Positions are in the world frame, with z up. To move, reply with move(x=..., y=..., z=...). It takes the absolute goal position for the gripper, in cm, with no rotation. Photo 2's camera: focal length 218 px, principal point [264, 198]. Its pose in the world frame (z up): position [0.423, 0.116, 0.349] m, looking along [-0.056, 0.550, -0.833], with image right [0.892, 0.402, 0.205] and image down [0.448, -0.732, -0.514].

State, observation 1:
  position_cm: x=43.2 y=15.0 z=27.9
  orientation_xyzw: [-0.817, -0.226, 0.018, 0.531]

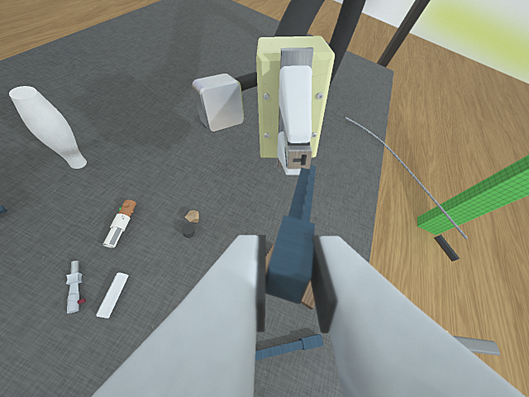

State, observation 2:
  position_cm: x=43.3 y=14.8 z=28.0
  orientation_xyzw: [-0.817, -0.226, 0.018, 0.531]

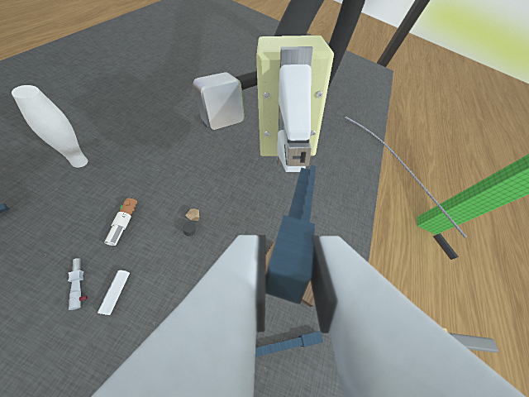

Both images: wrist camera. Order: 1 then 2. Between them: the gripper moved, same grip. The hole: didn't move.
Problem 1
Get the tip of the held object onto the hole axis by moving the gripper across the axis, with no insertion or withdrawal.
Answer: move(x=43.0, y=14.7, z=27.8)
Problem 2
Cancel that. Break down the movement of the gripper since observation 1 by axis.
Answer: x=0.1 y=-0.2 z=0.1
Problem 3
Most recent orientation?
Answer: [-0.817, -0.226, 0.018, 0.531]
